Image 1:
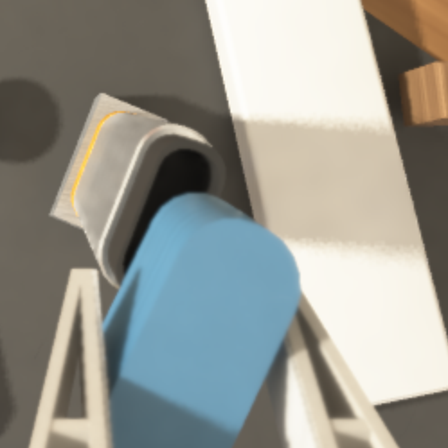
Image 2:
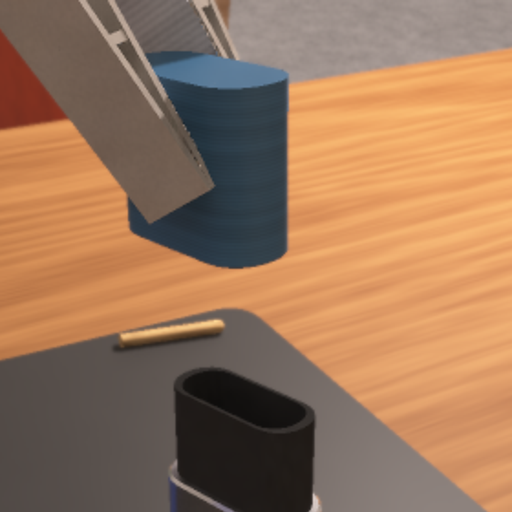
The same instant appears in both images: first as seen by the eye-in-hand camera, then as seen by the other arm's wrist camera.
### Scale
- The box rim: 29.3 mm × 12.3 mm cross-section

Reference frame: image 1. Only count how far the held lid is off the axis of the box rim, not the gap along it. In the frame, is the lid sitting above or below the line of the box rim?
Below

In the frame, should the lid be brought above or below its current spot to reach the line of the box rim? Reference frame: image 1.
Above

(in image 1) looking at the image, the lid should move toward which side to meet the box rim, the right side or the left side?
the right side

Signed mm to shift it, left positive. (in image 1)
-3.6 mm

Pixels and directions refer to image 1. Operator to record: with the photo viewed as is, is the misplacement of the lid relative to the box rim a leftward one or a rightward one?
Leftward

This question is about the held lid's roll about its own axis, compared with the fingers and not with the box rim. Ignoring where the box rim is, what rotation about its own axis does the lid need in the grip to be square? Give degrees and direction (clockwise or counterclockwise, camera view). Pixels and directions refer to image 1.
26.9° counterclockwise

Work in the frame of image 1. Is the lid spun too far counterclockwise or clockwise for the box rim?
Clockwise
